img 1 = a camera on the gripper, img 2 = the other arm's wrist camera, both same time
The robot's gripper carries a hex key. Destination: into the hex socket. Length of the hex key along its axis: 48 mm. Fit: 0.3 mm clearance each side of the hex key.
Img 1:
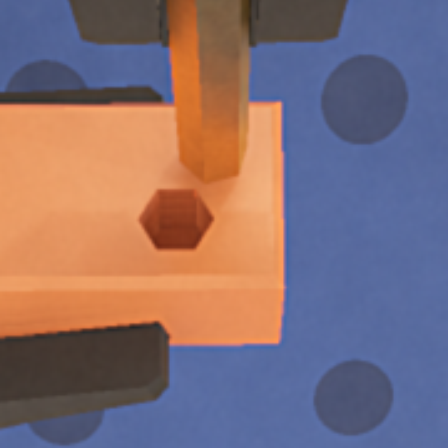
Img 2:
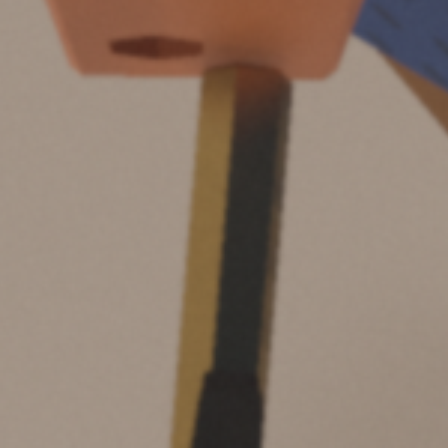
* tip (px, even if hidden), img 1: [213, 154]
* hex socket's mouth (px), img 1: [176, 219]
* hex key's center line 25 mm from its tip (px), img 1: [209, 22]
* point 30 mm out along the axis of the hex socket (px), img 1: [163, 49]
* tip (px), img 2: [248, 72]
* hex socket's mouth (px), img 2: [156, 48]
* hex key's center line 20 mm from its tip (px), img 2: [226, 331]
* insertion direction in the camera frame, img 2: [0.03, -1.00, -0.01]
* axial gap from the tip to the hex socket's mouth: 1 mm
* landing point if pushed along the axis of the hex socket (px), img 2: [248, 61]
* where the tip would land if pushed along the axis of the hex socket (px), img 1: [213, 158]
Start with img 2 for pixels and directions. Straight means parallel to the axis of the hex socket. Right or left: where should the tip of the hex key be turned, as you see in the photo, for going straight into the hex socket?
left
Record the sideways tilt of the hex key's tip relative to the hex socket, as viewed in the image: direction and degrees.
Right, 3°
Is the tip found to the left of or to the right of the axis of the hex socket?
right
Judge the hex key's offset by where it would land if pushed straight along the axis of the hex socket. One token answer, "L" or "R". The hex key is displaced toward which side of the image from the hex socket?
R
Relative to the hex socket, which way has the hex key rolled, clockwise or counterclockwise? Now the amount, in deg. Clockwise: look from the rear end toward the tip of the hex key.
counterclockwise, 15 degrees
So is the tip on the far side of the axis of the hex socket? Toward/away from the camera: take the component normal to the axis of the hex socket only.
yes
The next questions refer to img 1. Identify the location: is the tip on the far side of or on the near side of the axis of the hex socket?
far side
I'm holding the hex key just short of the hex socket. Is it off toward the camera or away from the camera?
It's off away from the camera.
